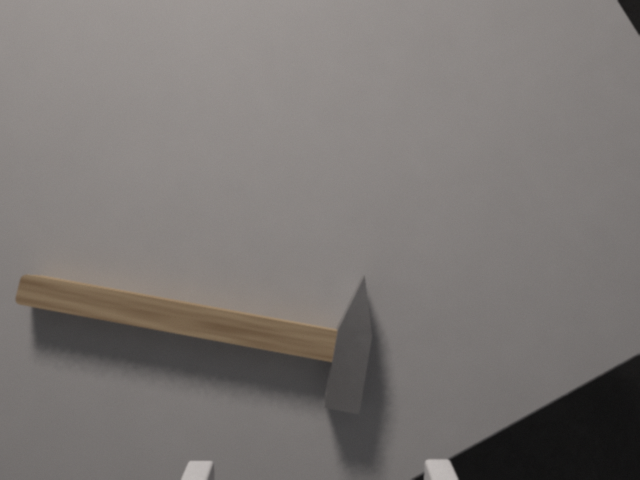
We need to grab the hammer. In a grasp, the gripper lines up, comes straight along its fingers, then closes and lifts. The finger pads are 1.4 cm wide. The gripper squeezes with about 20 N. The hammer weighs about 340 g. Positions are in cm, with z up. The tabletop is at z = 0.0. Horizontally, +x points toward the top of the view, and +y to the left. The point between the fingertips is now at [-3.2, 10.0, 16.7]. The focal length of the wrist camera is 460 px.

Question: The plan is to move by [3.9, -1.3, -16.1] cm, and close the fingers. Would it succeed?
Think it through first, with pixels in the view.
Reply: Open fingertips: [287, 325] and [388, 324]
Their height above the table: 0.6 cm
Way in: a finger hits the hammer at [275, 339].
Answer: No

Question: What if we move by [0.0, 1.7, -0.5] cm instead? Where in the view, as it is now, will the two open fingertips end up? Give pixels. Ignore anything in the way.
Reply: [170, 471] and [371, 470]

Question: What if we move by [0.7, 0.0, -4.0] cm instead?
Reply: [236, 422] and [401, 421]

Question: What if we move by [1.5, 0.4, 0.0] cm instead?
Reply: [205, 430] and [410, 429]
